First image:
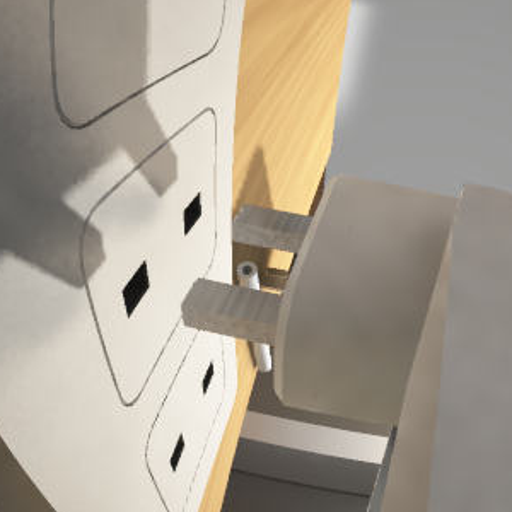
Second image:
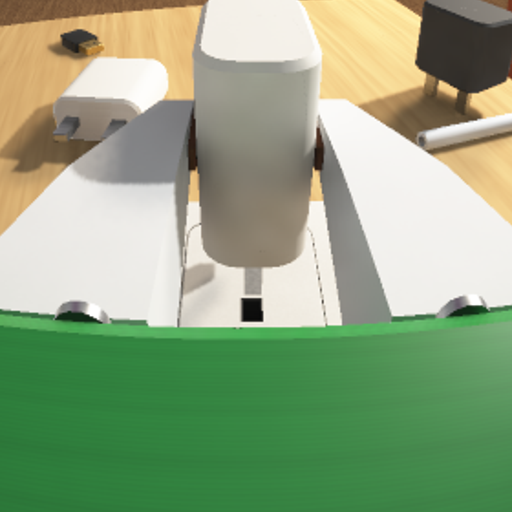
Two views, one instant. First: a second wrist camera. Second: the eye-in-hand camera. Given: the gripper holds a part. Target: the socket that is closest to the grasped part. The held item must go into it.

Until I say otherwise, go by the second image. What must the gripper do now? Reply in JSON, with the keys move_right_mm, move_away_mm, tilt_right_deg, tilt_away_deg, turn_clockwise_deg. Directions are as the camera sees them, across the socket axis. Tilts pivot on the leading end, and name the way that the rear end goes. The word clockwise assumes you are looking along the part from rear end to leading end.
{"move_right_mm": 0.0, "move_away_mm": 0.0, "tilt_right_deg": 0, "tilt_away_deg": 0, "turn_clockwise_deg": 0}
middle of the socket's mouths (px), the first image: (166, 247)
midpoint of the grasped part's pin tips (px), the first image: (214, 257)
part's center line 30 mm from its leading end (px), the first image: (397, 293)
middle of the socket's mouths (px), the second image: (250, 278)
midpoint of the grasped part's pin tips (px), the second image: (251, 254)
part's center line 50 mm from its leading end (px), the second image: (254, 69)
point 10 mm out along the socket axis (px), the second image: (251, 250)
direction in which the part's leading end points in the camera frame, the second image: [0.00, 0.86, 0.51]
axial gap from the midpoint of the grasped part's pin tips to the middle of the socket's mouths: 8.8 mm
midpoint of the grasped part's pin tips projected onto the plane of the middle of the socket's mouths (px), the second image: (250, 278)
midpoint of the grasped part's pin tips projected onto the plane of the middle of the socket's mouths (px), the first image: (166, 247)
